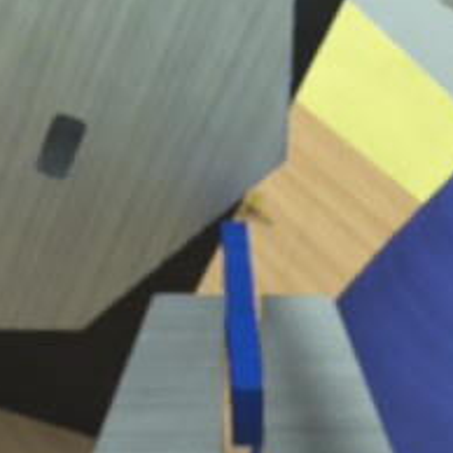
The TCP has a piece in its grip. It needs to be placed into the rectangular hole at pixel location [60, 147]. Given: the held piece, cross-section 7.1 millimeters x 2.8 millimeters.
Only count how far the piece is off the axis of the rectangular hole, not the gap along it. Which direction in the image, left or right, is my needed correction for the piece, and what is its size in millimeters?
Left, 20.8 mm

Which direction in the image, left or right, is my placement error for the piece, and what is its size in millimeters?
Right, 20.8 mm

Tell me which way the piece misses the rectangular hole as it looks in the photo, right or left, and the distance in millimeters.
Right, 20.8 millimeters

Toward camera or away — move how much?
7.8 mm toward the camera.

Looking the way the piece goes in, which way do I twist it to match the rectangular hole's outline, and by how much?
Clockwise, 23°

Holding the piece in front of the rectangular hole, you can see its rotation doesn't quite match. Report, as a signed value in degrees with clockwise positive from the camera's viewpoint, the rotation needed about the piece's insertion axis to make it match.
+23 degrees

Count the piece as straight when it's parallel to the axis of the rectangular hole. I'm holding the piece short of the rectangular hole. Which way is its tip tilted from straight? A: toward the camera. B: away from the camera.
B

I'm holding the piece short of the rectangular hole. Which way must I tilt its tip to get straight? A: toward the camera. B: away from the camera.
A

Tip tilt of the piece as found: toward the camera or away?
As found, the tip is tilted 3° away from the camera.

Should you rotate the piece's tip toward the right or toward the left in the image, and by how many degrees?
Toward the right, 2°

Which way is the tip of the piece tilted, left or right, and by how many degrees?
Left, 2 degrees

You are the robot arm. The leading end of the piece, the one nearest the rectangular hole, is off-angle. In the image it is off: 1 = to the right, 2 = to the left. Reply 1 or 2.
2
